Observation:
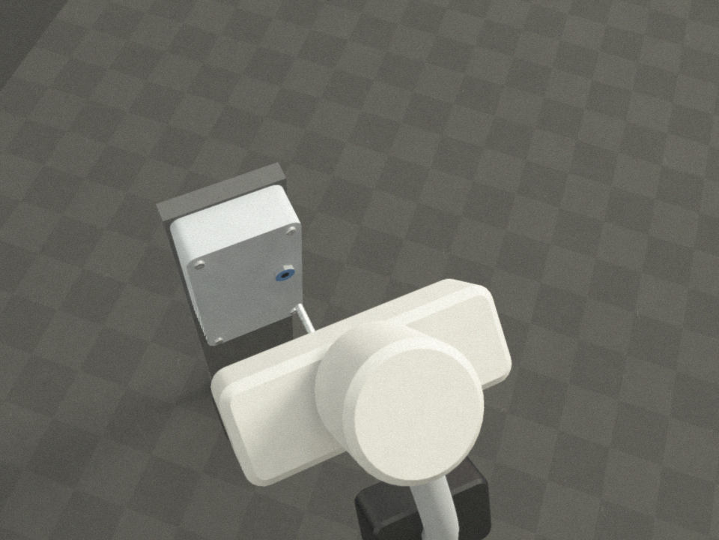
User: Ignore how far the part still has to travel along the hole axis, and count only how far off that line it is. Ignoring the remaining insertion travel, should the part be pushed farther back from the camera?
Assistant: No.
